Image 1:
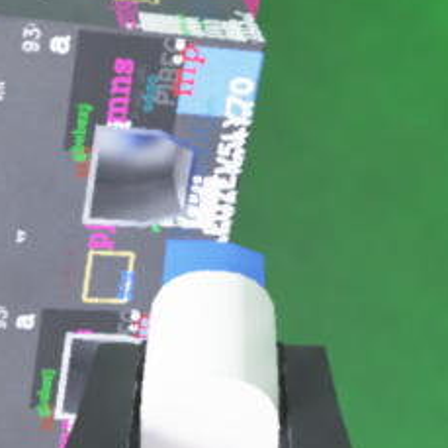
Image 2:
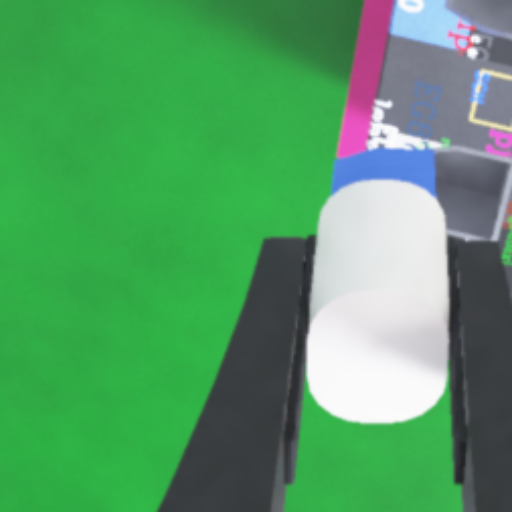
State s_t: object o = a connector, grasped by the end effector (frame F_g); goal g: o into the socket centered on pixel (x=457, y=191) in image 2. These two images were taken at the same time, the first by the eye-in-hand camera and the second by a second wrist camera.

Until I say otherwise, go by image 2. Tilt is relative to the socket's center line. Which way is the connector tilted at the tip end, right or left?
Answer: Left
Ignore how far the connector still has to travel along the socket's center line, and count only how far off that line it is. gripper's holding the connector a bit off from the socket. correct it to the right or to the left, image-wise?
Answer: to the right
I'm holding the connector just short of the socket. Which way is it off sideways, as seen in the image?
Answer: Left.
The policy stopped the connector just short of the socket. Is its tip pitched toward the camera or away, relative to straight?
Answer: Its tip is pitched away from the camera.
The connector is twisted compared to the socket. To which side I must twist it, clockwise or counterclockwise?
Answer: Clockwise
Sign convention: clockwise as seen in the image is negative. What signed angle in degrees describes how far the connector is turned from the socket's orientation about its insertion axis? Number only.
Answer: 8
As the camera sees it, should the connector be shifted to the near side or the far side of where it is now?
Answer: the far side
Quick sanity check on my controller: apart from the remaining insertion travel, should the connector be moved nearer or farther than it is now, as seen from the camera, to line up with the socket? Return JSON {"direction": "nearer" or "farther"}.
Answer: {"direction": "farther"}
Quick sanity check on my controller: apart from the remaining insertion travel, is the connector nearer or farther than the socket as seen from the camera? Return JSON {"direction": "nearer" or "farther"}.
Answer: {"direction": "nearer"}
